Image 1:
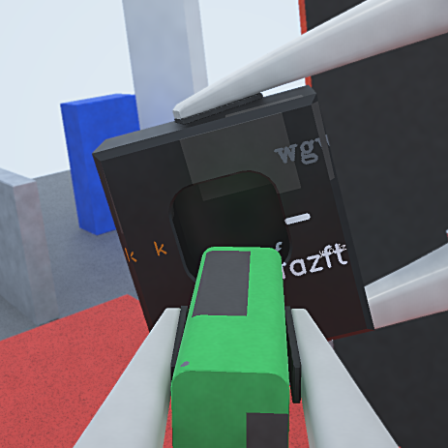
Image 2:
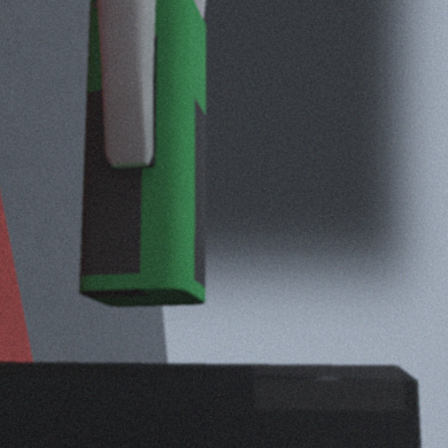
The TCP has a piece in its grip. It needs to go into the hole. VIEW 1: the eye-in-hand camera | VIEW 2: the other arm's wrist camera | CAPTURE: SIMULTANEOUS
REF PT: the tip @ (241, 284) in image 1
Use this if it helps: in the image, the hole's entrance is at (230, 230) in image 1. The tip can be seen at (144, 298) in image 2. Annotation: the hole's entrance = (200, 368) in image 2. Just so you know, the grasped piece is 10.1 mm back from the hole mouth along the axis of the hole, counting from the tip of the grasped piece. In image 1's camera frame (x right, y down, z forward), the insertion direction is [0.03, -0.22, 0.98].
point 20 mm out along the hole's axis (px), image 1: (230, 265)

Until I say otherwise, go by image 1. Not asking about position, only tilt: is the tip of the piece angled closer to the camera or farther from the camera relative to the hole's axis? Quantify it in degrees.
0 degrees
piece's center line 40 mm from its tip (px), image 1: (232, 395)
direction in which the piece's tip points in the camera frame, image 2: [-0.01, 0.97, -0.23]
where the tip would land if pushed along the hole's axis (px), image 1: (241, 265)
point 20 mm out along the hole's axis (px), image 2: (200, 234)
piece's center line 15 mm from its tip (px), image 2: (145, 201)

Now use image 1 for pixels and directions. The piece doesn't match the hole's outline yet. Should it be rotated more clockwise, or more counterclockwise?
It should be rotated more counterclockwise.

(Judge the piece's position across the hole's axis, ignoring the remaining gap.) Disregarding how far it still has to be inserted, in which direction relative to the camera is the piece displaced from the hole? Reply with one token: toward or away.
away

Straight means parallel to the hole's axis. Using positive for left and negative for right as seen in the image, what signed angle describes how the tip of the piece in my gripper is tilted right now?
-3°

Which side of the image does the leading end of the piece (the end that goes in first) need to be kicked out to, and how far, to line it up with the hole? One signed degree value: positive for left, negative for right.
3°
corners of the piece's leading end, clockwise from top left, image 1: (201, 246), (281, 247), (280, 321), (202, 319)
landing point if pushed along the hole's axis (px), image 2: (143, 367)
